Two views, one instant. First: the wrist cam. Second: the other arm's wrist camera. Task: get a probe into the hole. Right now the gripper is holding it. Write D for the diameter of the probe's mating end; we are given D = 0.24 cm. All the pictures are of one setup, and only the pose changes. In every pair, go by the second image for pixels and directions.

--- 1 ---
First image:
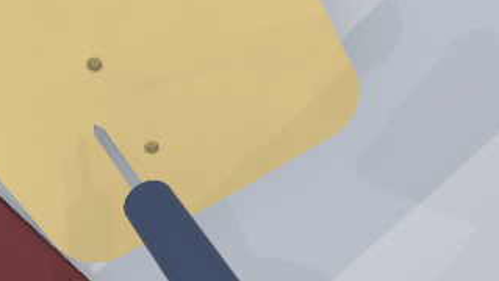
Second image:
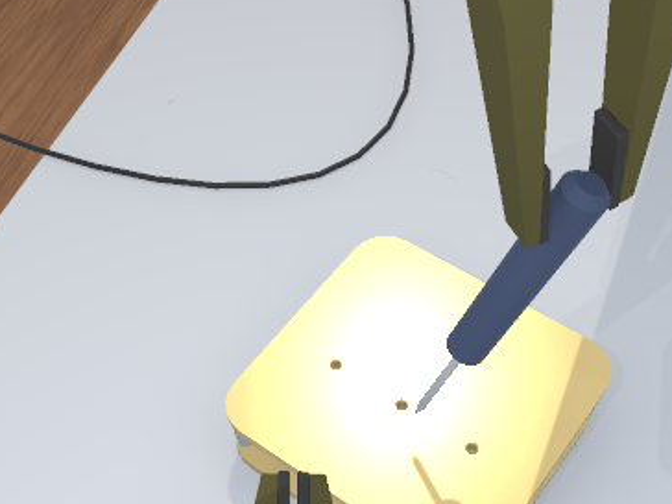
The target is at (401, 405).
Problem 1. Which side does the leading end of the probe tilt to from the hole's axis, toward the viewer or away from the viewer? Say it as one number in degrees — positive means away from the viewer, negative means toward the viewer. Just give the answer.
-4

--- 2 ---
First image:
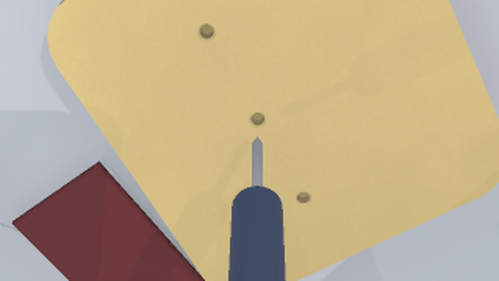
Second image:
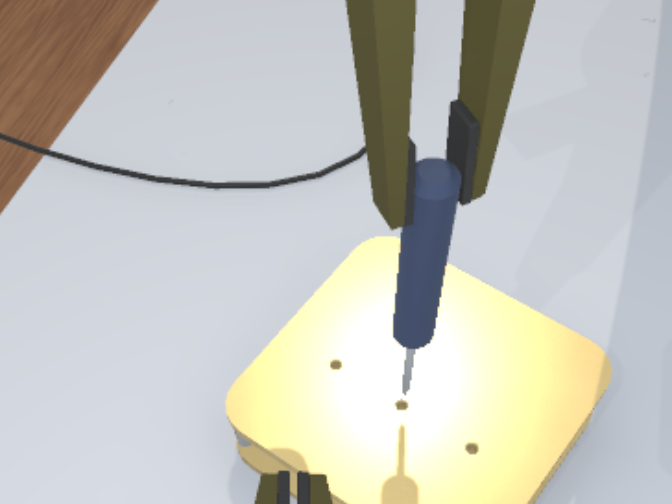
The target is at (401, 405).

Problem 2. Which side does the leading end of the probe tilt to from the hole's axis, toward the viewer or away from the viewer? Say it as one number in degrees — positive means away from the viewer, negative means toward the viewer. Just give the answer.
+2

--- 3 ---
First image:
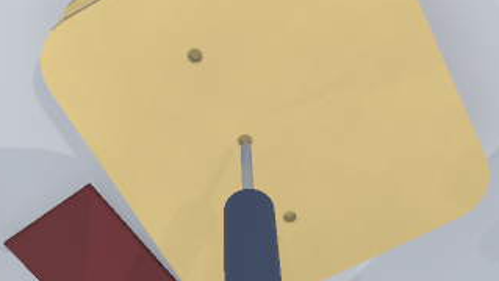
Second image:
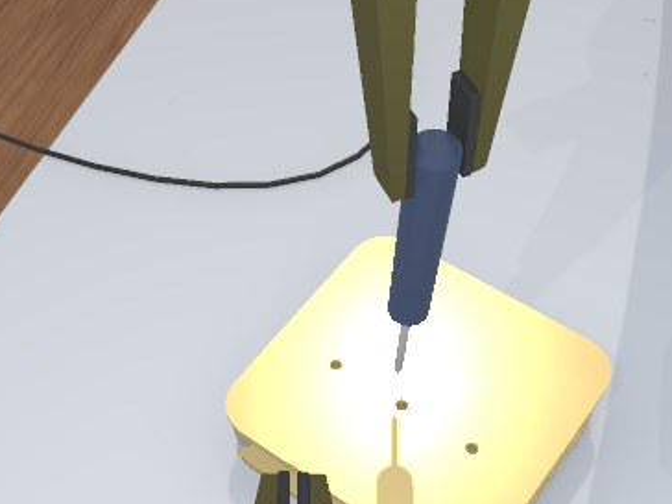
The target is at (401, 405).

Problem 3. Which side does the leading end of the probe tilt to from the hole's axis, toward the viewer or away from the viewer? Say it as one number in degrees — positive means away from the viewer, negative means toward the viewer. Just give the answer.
+2

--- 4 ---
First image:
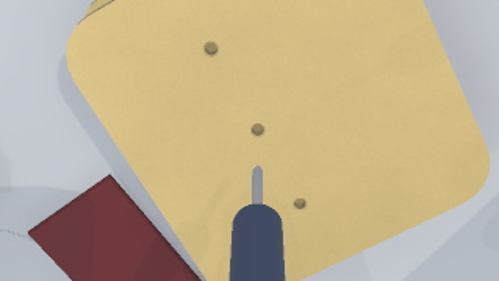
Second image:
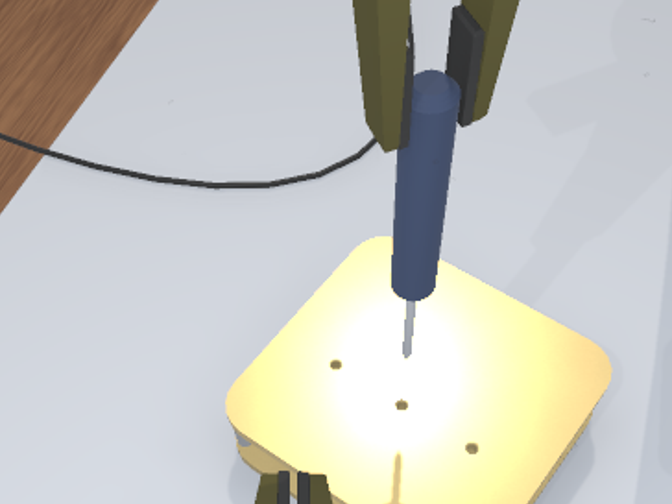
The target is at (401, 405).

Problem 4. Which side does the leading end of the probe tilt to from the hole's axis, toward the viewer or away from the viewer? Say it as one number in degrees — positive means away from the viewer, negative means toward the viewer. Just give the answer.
0
